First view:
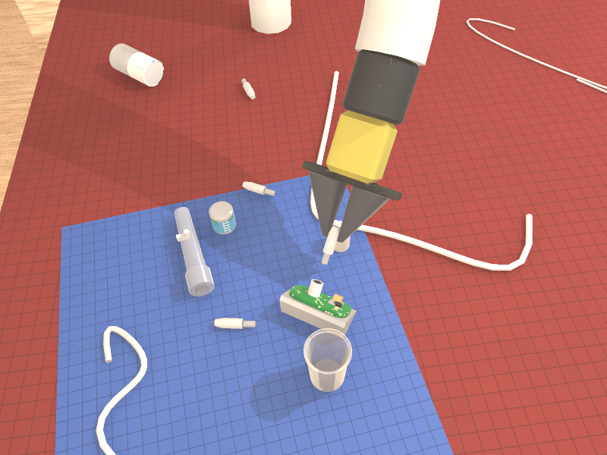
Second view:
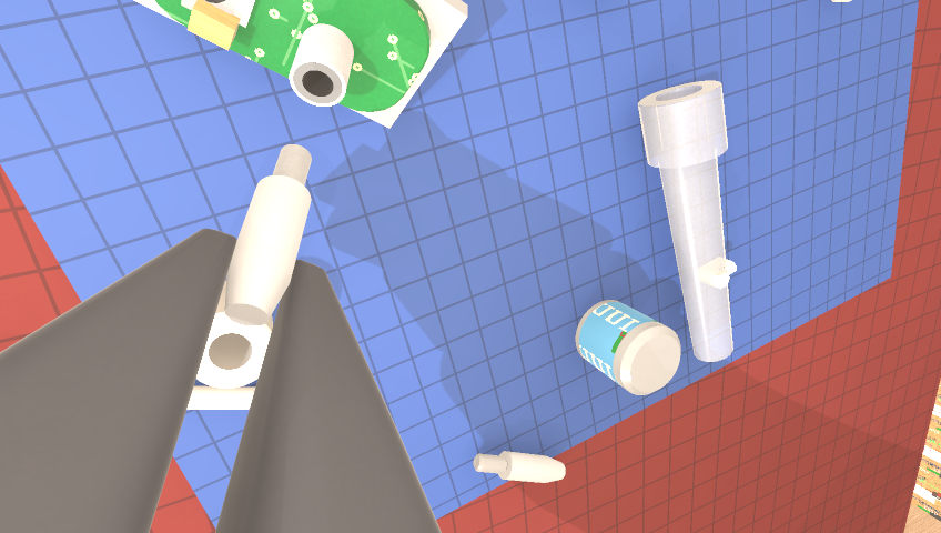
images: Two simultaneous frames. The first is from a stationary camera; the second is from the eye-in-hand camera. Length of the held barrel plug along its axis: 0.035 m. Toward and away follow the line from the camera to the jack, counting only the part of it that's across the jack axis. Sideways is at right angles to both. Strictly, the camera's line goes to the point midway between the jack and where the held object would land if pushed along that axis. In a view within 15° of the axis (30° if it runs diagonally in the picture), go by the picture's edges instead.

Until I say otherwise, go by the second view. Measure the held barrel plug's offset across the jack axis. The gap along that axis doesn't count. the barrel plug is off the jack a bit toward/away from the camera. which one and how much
away, 3.7 mm
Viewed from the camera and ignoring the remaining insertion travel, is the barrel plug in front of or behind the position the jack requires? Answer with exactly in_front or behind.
behind
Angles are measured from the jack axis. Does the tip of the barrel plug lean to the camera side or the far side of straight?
It leans to the far side, by 3°.
